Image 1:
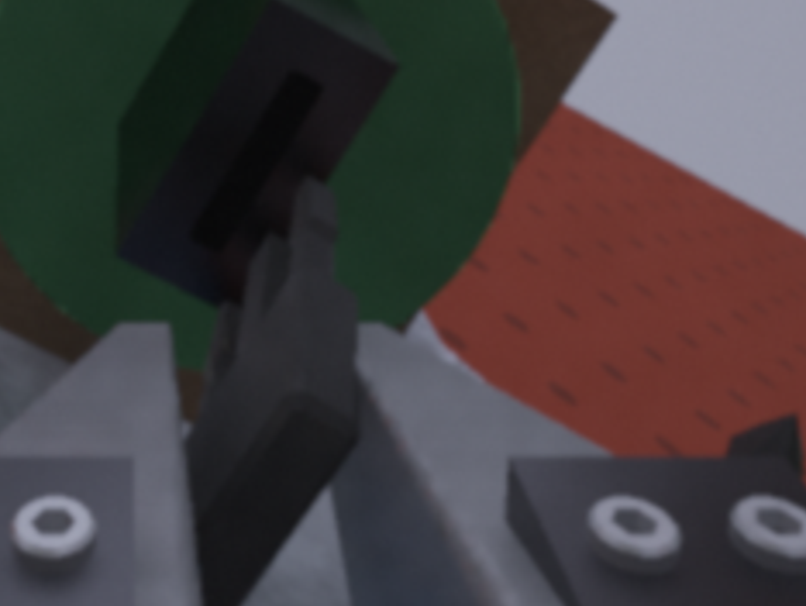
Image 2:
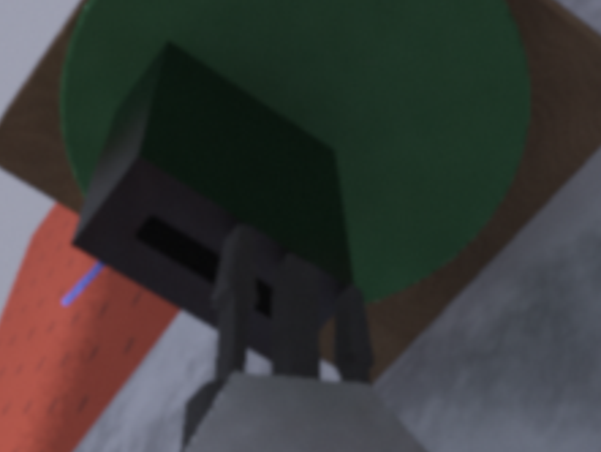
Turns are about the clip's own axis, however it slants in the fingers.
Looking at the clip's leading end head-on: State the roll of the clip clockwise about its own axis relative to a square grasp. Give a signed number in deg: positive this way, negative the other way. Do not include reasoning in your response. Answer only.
-29
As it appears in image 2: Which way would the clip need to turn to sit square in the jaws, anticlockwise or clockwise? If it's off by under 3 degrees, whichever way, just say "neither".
anticlockwise
